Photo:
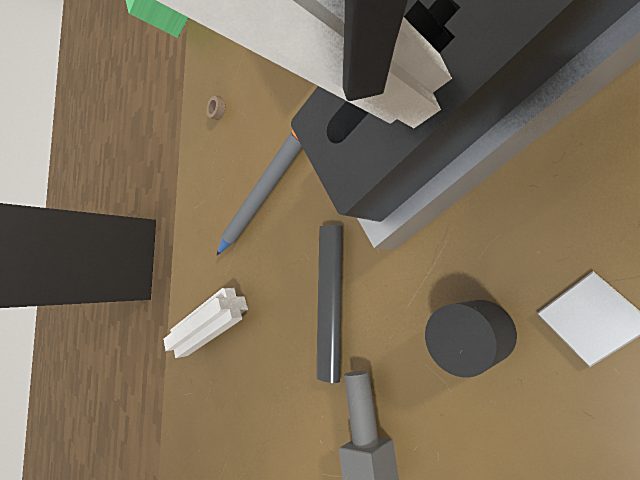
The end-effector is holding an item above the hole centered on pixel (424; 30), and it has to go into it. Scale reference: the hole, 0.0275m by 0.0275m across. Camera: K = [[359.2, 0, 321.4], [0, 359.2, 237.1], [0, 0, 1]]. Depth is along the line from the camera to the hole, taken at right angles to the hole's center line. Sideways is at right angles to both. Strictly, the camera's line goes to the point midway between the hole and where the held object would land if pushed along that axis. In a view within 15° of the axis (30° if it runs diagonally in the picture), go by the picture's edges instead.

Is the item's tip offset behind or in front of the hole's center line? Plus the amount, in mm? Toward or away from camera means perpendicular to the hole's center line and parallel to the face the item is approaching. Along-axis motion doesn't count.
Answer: 22.0 mm in front
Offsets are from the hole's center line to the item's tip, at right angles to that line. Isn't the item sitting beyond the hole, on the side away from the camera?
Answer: No
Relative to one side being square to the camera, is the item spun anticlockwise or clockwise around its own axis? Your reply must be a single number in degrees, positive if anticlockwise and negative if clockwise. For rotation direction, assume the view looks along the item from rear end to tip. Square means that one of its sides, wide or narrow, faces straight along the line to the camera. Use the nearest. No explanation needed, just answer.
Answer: -23
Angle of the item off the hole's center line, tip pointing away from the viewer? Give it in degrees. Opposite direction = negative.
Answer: 2
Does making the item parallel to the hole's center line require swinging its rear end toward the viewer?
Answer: no
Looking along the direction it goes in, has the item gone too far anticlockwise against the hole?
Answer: No
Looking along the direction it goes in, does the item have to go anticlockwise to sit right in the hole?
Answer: Yes
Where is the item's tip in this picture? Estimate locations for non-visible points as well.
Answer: (415, 91)
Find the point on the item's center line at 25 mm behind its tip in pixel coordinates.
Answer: (381, 66)
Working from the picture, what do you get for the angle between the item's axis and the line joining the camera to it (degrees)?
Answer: 35
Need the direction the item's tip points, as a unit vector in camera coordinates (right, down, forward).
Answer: [0.66, 0.03, 0.75]
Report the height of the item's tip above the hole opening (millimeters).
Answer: 6.8
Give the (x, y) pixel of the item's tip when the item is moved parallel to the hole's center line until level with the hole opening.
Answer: (423, 97)
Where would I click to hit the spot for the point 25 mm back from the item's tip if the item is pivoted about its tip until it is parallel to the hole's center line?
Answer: (380, 63)
